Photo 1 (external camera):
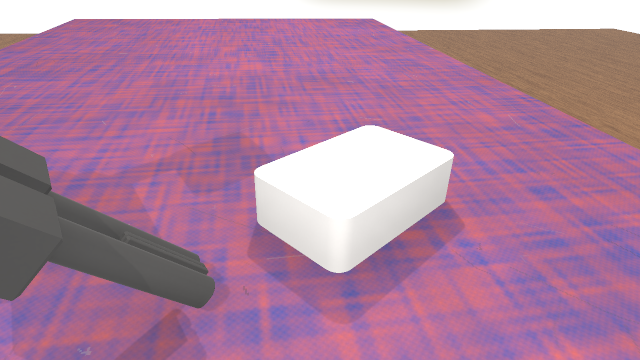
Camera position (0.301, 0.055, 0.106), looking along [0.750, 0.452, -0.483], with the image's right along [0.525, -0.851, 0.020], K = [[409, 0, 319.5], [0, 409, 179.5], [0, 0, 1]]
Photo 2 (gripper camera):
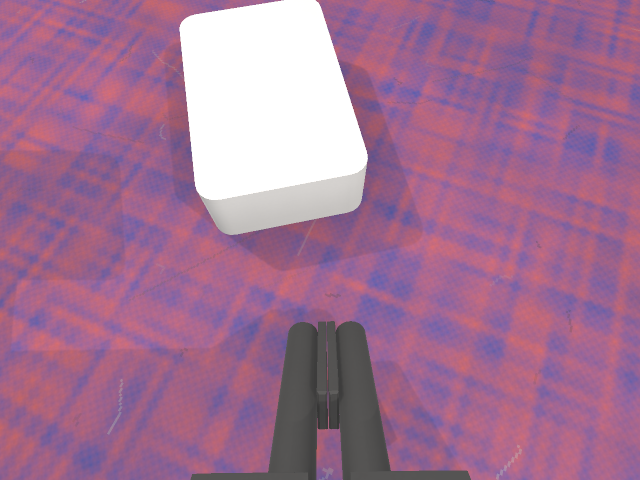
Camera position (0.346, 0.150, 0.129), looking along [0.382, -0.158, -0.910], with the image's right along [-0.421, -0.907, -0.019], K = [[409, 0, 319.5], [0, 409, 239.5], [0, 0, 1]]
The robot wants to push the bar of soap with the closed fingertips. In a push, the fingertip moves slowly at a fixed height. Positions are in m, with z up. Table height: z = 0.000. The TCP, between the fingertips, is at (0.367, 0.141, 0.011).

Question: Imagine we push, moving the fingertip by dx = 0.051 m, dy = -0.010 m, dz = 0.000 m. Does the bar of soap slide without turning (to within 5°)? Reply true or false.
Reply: true
